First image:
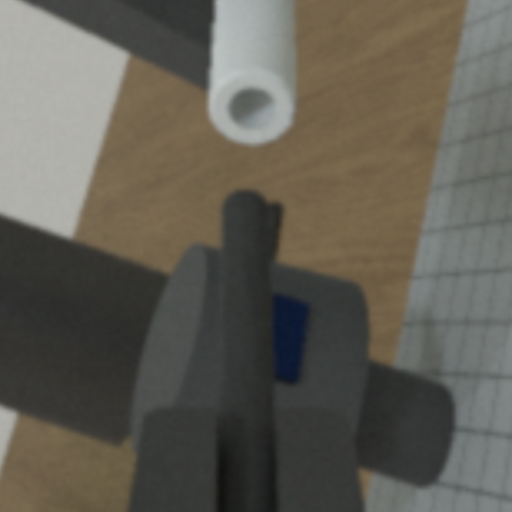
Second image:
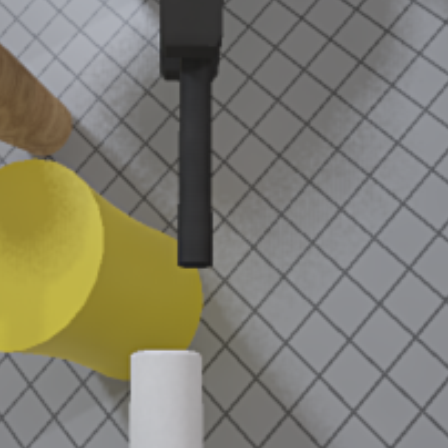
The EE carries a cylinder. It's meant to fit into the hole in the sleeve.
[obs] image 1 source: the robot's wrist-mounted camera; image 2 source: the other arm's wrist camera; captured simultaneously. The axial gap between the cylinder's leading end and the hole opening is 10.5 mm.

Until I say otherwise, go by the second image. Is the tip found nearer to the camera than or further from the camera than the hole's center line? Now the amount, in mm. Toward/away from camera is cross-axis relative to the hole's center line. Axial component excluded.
0 mm

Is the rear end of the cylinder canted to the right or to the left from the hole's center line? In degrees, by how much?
1° right

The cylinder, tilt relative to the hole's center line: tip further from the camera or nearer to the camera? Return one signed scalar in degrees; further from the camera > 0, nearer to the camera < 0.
-1
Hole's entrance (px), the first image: [252, 108]
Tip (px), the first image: [245, 209]
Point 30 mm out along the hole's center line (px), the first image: [246, 329]
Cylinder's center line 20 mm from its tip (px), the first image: [246, 375]
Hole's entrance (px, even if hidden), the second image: [166, 353]
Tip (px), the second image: [194, 265]
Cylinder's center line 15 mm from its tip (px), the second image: [195, 150]
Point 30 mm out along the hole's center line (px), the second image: [166, 118]
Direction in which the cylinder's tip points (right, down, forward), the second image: [-0.02, 0.88, -0.47]
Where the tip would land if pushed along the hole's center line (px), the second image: [195, 353]
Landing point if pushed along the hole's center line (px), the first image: [247, 140]

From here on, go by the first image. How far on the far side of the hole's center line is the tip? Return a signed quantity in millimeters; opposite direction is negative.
4

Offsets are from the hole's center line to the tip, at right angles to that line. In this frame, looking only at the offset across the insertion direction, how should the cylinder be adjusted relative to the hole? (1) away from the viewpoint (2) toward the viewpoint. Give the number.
2
